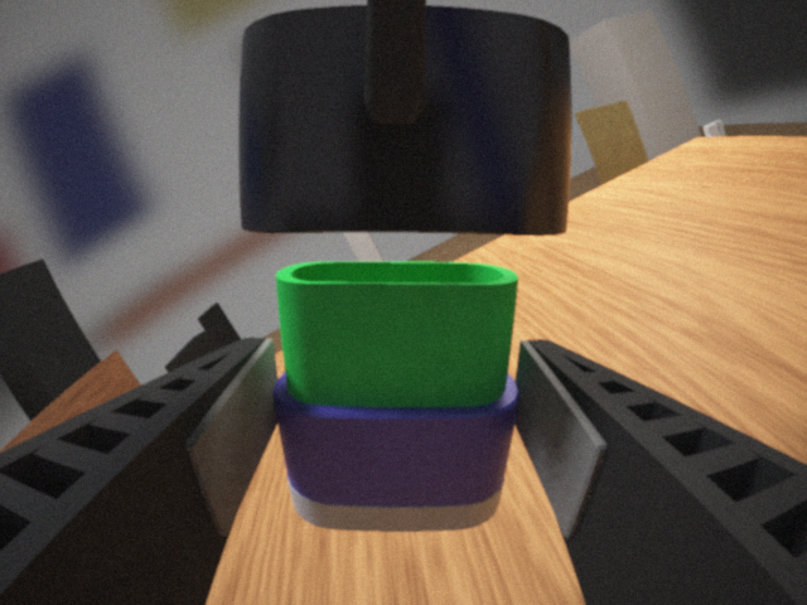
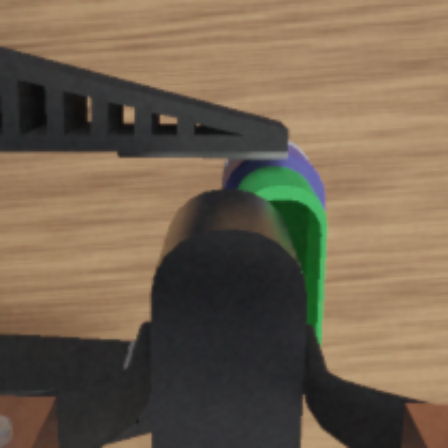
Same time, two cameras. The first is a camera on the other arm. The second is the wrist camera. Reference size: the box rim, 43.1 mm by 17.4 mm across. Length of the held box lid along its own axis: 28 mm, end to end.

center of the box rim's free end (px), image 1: [397, 271]
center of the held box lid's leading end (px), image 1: [404, 223]
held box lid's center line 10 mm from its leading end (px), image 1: [405, 154]
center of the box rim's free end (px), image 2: [279, 292]
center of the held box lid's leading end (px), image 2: [226, 315]
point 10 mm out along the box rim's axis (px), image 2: [284, 311]
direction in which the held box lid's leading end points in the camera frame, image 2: [0.02, -0.23, 0.97]
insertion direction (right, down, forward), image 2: [0.02, -0.23, 0.97]
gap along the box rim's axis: 10 mm
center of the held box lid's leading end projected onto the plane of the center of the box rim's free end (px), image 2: [226, 297]
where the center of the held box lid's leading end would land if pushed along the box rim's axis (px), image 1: [404, 287]
